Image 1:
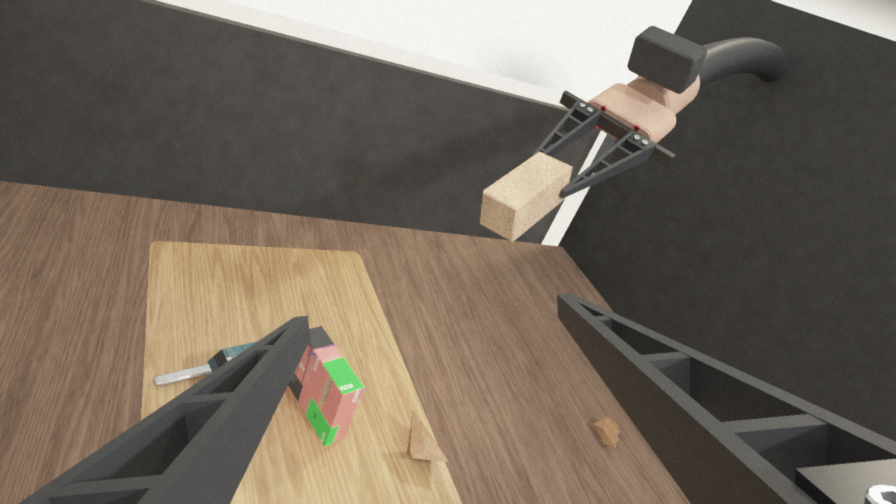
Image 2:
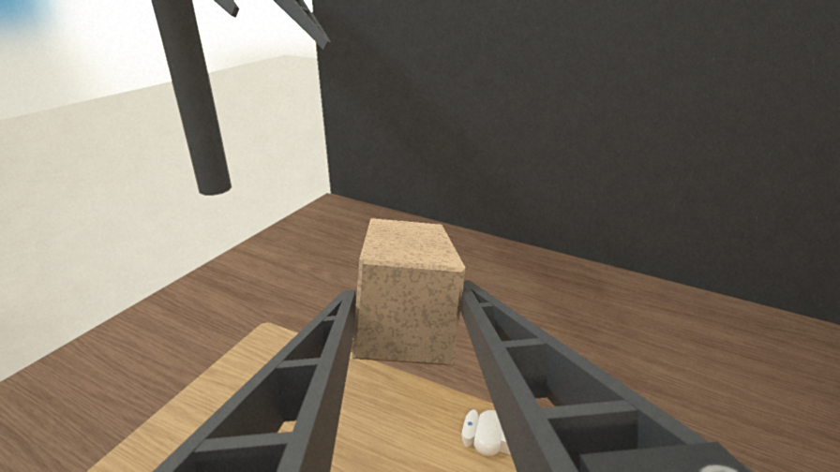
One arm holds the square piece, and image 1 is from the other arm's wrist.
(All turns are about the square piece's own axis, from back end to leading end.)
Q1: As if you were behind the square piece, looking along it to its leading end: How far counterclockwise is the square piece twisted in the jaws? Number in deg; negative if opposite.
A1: -10
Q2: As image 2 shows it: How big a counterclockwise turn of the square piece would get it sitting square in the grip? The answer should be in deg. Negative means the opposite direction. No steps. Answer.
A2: 10
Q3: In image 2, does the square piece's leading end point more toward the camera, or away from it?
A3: away
